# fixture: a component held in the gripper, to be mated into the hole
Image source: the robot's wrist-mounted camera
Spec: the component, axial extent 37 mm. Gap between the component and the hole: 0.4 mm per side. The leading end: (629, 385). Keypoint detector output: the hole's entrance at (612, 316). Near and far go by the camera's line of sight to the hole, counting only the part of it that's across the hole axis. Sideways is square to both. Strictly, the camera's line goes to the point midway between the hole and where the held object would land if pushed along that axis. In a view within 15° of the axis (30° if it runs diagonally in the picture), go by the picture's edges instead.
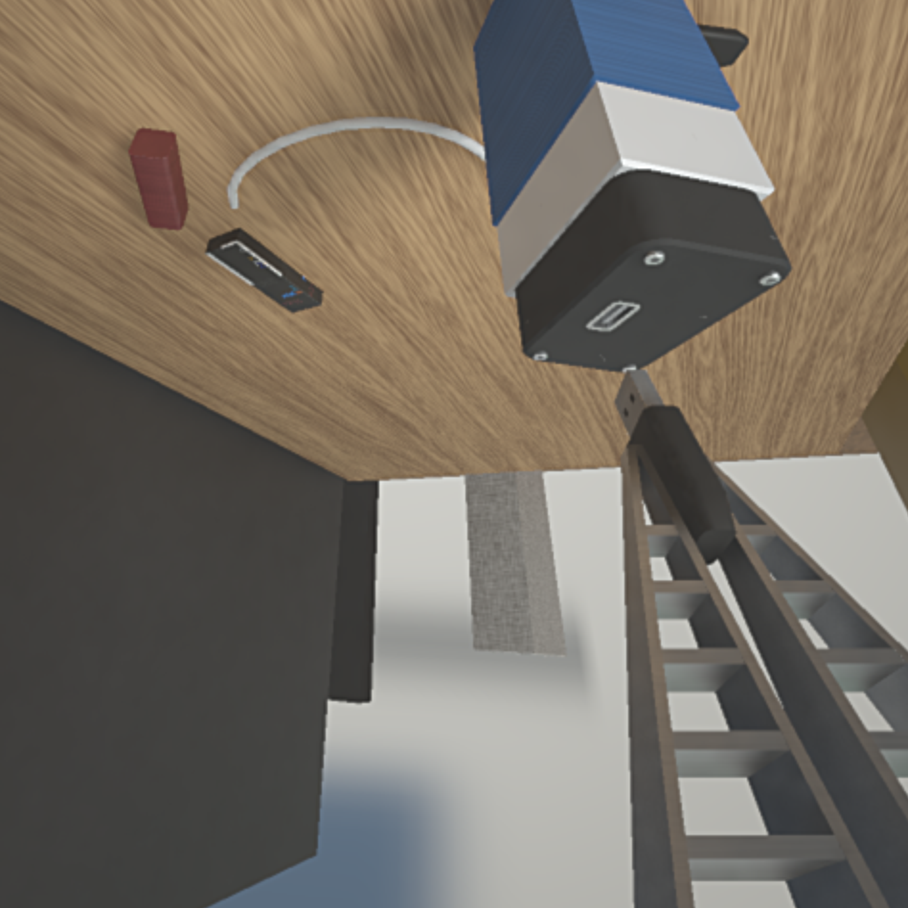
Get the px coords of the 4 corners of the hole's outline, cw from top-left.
(589, 326), (617, 303), (636, 306), (608, 329)
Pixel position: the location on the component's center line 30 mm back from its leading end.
(690, 510)
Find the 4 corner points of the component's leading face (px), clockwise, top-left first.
(626, 368), (645, 368), (631, 401), (613, 401)
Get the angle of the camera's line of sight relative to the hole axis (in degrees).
63.5 deg
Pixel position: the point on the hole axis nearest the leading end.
(628, 385)
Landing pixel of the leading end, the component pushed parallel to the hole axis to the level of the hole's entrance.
(612, 316)
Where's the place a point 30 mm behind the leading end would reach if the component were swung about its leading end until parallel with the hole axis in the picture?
(663, 527)
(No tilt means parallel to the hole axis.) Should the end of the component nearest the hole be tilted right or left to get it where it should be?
right
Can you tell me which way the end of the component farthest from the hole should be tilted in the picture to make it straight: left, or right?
Left
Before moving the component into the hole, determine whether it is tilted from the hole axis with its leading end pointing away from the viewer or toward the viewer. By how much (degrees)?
away, 15.6 deg
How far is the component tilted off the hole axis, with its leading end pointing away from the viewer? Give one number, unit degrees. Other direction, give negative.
15.6
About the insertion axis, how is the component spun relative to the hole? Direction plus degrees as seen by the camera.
CCW 12.4°
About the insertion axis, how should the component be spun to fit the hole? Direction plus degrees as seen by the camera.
CW 12.4°
